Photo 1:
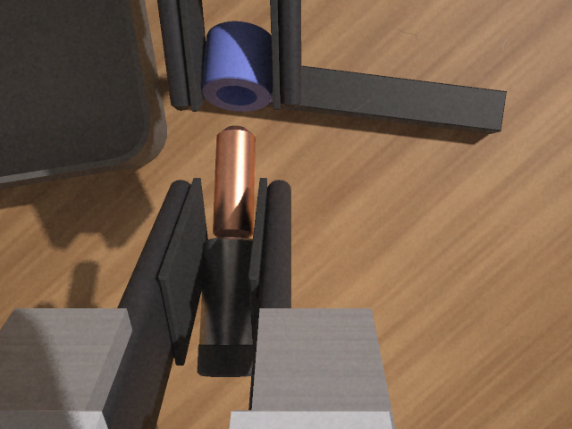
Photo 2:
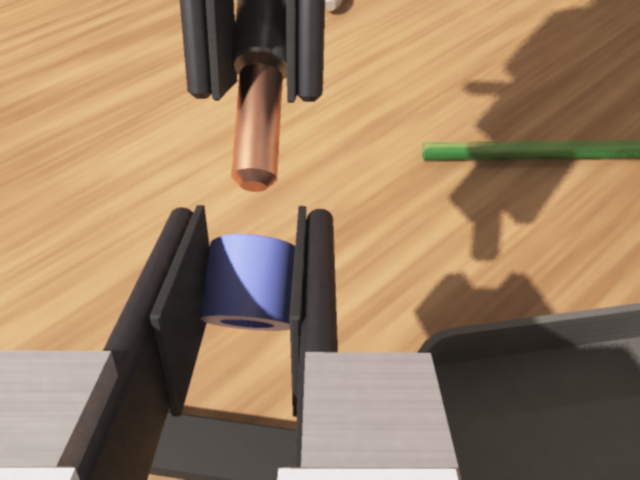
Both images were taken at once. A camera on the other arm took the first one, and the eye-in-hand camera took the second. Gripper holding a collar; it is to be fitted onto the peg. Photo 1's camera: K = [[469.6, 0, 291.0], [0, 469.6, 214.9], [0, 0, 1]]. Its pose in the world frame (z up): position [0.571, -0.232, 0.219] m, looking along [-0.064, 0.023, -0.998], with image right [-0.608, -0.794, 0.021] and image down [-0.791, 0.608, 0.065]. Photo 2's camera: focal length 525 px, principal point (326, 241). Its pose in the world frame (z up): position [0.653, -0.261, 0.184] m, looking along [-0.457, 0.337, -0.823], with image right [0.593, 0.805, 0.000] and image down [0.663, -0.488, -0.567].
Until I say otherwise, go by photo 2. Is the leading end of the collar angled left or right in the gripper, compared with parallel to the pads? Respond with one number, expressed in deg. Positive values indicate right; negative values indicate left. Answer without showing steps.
4
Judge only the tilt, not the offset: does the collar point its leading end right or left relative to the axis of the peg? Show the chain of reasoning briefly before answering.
Leading end at (255, 247)
10 mm back along its center line: (250, 296)
If it were straight, that would be at (252, 296)
The difference has a component of 2.3 px left
At about 5.09 px/mm, that's 2.3 / 5.09 = 0.5 mm
Its rear end leans asin(0.5 / 10) = 3° that way, so its leading end points right
=> right
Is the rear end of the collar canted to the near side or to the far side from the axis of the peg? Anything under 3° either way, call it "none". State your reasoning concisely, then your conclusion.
Leading end at (255, 247)
10 mm back along its center line: (250, 296)
If it were straight, that would be at (252, 296)
The difference has a component of 0.0 px to the near side
At about 0.93 px/mm, that's 0.0 / 0.93 = 0.0 mm
Its rear end leans asin(0.0 / 10) = 0° that way
=> none
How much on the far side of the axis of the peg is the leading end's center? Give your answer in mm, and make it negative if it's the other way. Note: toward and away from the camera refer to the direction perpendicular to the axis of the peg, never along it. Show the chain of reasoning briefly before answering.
Photo 2: leading end at (255, 247), peg at (253, 186)
Photo 1: leading end at (236, 95), peg at (236, 130)
Let g be the gap along the axis, d the offset away from photo 2's camera, and s the offset to the right in photo 2
s ≈ 1.3 mm
In photo 2 it looks 12.3 mm out along the axis: 0.93 g + 0.38 d = 12.3
In photo 1 it looks 8.8 mm out along the axis: 0.91 g - 0.39 d - 0.11 s = 8.8
Solving: g = 11.6 mm, d = 4.1 mm
=> 4.1
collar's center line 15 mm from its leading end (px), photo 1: (240, 44)
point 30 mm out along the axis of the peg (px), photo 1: (239, 23)
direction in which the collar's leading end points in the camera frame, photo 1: [-0.04, 0.97, -0.23]
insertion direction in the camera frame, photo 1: [0.00, 0.97, -0.24]
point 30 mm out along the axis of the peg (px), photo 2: (243, 336)
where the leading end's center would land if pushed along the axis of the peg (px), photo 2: (259, 194)
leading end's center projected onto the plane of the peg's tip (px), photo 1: (235, 137)
